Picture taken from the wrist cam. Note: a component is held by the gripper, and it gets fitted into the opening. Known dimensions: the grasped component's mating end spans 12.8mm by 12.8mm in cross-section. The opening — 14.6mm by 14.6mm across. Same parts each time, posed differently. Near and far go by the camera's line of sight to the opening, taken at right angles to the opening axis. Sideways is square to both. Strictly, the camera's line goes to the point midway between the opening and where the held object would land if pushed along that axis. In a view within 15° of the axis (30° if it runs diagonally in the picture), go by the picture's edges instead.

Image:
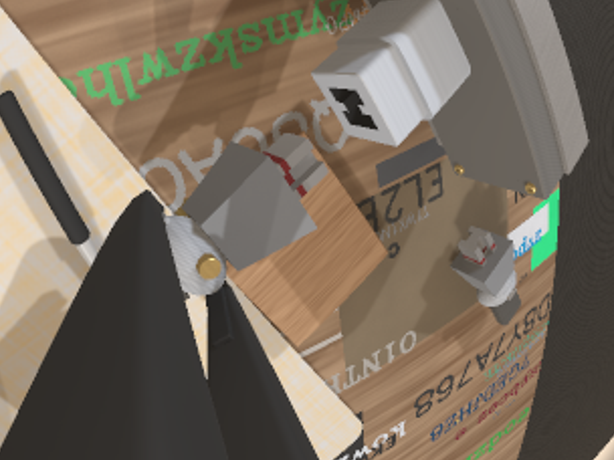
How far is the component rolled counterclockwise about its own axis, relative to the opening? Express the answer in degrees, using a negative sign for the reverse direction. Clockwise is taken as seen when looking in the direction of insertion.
0
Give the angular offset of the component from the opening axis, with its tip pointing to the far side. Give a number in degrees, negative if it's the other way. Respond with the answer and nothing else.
0
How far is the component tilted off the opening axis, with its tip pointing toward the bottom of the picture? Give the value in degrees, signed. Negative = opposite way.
0
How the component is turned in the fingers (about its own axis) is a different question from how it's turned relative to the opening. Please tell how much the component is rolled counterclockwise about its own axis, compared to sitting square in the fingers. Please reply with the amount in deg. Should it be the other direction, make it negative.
0

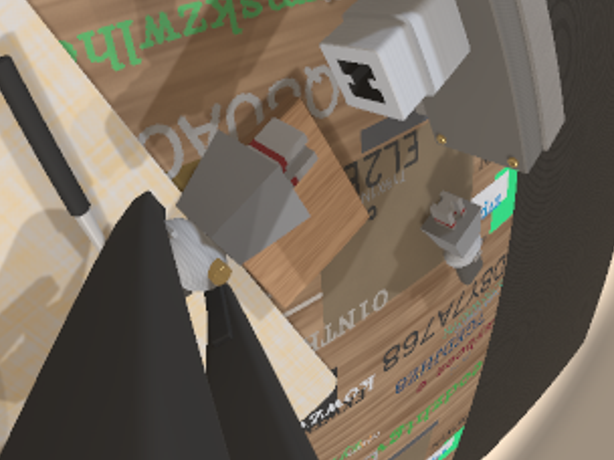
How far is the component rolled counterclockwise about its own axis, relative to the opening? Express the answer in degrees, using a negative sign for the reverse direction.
-13
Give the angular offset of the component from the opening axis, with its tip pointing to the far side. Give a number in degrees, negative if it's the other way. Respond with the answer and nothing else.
-3
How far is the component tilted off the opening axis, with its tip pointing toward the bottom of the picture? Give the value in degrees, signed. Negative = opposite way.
-5
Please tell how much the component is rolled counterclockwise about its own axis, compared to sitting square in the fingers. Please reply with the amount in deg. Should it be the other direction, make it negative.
-22

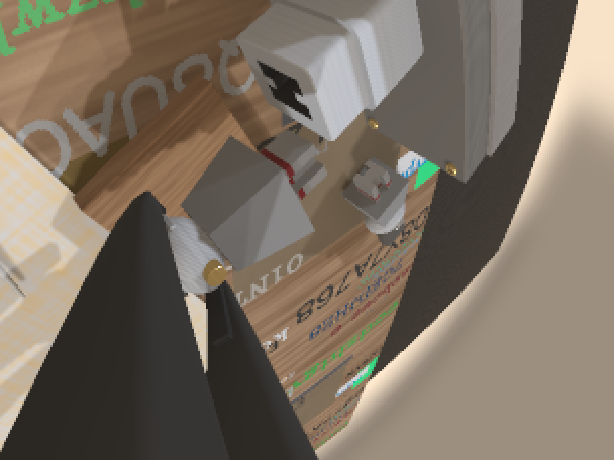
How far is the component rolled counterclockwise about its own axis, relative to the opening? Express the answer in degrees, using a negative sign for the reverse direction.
10
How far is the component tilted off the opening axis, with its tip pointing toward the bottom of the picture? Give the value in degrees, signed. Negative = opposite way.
2
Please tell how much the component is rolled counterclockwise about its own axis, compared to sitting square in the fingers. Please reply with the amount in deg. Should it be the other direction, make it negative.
-15

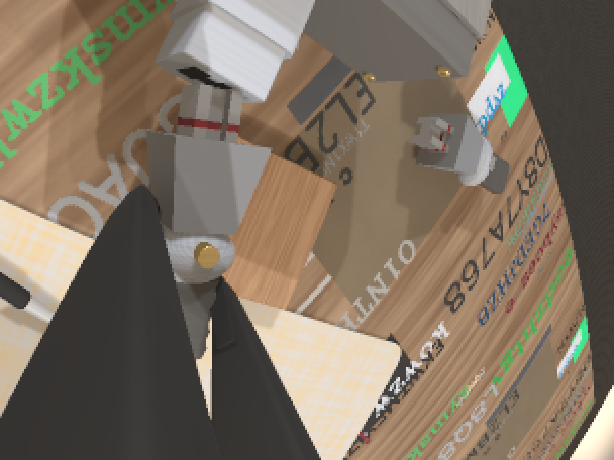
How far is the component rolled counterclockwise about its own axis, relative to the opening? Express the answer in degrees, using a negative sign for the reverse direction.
0
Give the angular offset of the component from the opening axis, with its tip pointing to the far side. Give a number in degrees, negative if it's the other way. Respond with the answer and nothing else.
-7
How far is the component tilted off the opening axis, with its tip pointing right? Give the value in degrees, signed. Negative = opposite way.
-18
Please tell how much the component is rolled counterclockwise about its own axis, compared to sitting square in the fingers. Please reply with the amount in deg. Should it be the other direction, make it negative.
1

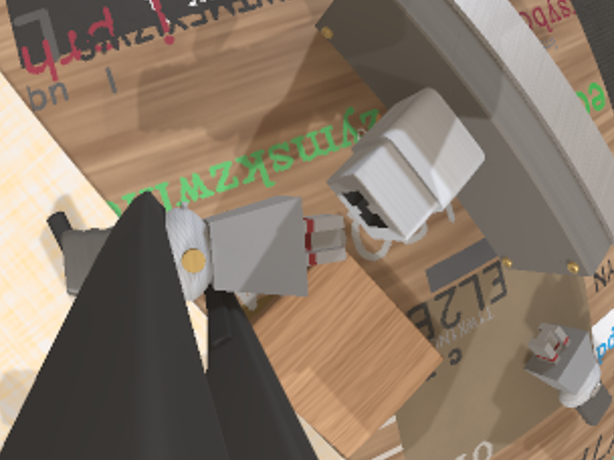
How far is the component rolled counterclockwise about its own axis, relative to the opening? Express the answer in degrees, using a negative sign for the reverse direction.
-4
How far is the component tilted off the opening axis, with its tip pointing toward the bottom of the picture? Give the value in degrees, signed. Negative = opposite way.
33
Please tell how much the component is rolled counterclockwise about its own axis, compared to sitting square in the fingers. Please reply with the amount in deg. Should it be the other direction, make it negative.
23

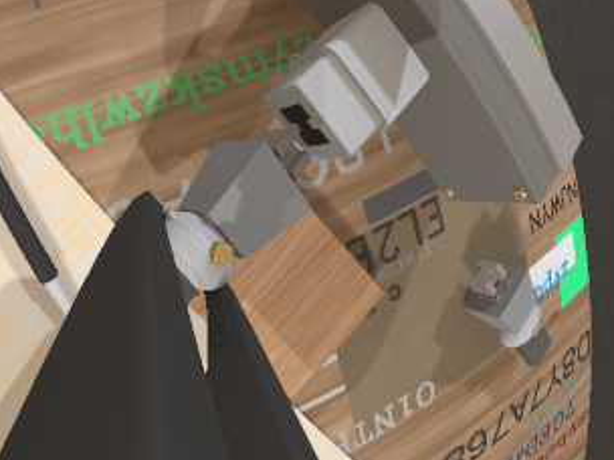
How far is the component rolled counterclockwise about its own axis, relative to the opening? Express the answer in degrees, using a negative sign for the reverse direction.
-13
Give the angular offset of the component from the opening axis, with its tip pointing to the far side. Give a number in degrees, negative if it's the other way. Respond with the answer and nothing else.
9
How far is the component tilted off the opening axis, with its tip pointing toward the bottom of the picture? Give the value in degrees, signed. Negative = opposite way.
-5
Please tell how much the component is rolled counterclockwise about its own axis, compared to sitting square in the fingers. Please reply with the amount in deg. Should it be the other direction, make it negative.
0

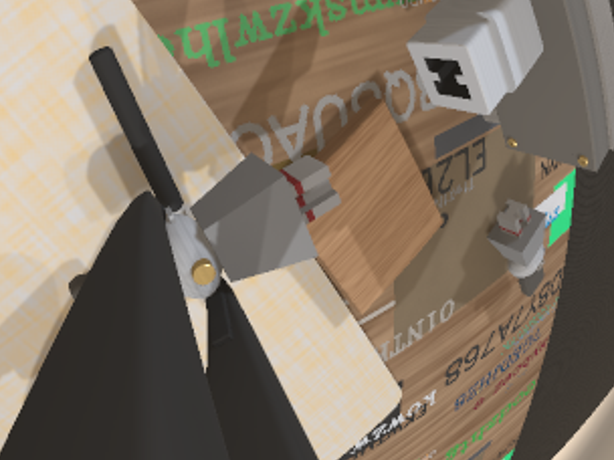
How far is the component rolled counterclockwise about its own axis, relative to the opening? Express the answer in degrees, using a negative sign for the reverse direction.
4
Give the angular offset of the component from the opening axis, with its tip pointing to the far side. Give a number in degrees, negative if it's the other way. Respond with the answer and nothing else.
0
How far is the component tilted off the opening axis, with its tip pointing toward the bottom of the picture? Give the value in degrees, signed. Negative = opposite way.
11
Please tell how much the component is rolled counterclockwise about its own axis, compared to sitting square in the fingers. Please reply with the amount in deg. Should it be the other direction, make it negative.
1

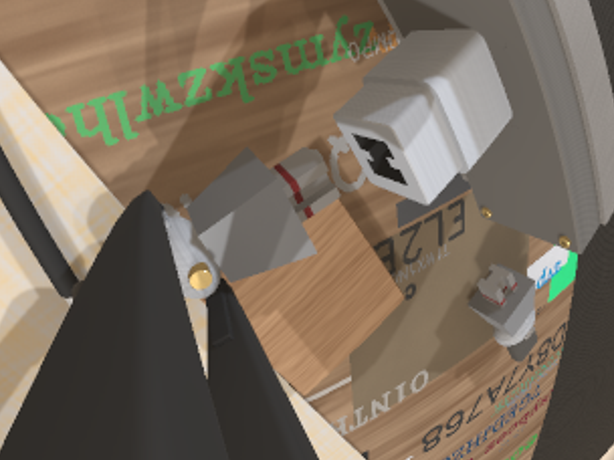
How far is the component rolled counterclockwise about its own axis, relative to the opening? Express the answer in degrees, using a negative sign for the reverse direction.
-3
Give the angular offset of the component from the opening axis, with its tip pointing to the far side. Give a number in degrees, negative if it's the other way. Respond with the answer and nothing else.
-5
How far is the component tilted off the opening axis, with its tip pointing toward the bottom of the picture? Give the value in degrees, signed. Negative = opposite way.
8
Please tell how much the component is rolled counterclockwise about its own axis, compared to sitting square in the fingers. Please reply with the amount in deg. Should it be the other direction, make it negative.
-3
